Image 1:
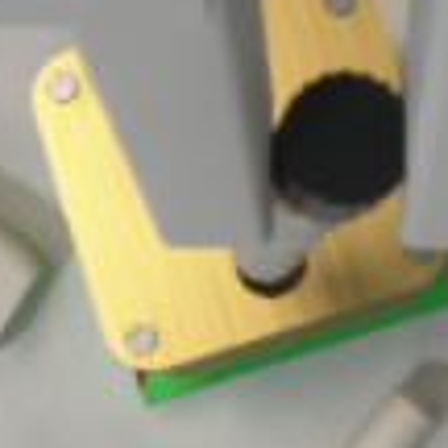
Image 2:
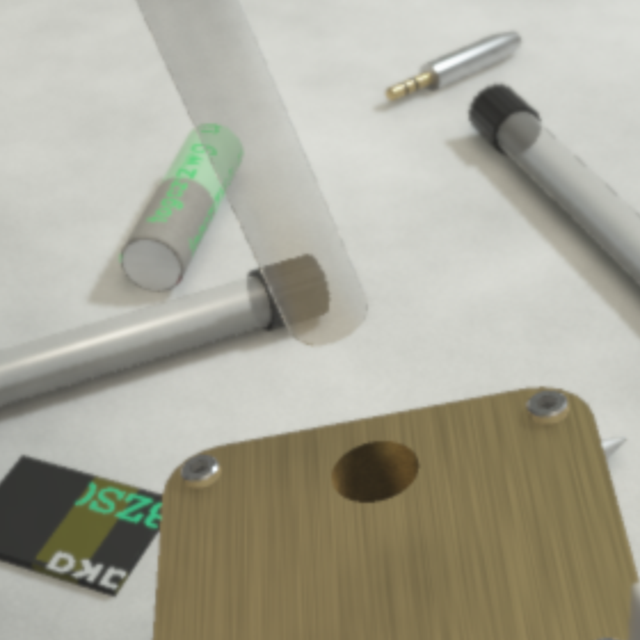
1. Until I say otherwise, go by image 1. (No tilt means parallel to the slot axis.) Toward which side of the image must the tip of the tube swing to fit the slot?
Right

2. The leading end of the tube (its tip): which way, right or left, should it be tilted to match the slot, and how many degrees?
Right, 7°

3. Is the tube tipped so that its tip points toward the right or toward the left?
Its tip points toward the left.
